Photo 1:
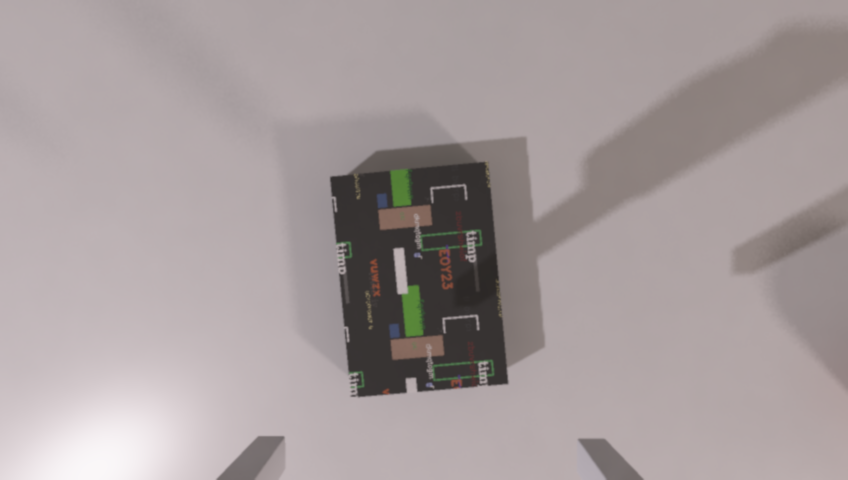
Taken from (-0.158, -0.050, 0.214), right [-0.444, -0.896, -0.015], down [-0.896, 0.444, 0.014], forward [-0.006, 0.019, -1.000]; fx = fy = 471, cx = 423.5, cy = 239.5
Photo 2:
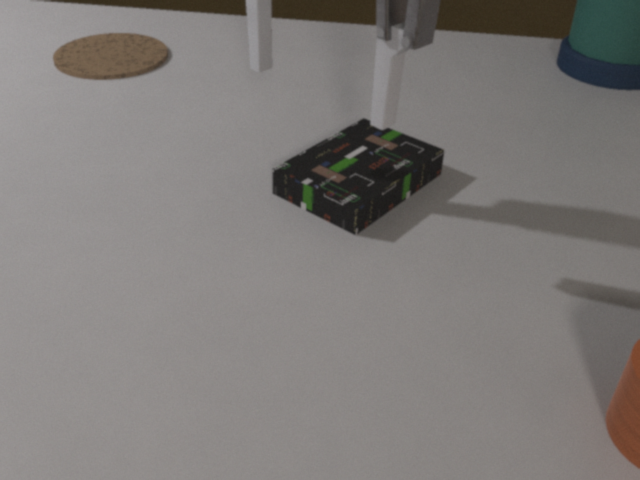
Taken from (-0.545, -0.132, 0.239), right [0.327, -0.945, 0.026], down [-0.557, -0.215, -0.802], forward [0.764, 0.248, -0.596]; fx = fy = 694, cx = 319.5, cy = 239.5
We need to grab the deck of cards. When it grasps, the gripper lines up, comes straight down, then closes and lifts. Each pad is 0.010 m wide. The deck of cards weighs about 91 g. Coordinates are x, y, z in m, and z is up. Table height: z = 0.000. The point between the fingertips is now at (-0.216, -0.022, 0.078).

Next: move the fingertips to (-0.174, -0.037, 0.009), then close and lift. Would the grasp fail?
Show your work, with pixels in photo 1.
Open fingertips: (322, 279) and (517, 280)
Their height above the table: 0.009 m
Way in: clear.
The fingers overlap it by 0.010 m from their tips.
Width at the pads: 0.066 m
Once gripped, the pads press on it about 5° from head-on.
Weight: about 91 g
Center of mass: (419, 278), 0.001 m horizontally from the middle of where it's gripped
The pads can hold that.
Answer: No

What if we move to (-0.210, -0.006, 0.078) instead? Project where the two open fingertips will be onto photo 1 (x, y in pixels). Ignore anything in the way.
(230, 459) and (521, 461)

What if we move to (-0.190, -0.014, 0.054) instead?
(253, 364) and (501, 365)
